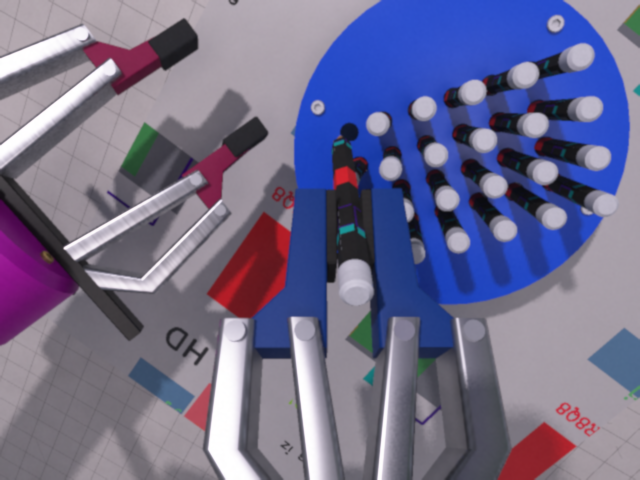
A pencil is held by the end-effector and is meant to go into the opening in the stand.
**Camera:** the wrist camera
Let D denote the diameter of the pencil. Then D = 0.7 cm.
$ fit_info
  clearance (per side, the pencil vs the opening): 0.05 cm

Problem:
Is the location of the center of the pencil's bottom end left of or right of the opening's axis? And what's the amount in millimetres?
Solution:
0 mm
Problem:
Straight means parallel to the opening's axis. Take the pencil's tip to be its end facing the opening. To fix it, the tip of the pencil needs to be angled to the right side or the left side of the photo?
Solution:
It needs to be angled to the right side.
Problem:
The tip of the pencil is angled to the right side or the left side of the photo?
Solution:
It is angled to the left side.
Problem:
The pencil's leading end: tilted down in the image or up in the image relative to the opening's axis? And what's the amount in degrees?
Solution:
up, 18 deg
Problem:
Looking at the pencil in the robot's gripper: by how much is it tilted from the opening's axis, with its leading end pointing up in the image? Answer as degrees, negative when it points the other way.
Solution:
+18
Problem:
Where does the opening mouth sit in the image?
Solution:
(349, 132)
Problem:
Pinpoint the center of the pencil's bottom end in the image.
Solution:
(340, 136)
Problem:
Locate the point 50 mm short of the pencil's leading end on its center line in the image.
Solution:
(347, 205)
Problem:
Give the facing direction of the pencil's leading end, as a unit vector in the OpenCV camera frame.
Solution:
[0.00, -0.58, 0.82]
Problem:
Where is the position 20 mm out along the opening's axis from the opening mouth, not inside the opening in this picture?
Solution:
(343, 134)
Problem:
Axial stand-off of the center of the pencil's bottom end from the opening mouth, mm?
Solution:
Hard to tell from nearly end-on: probably 15 to 35 mm. A look from the side would settle it.
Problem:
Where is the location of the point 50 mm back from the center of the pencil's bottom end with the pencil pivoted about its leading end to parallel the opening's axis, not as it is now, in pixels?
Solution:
(316, 146)
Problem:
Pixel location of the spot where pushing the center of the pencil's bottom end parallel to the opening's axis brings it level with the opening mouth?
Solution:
(348, 132)
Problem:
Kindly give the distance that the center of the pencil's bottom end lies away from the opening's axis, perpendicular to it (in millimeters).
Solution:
0 mm
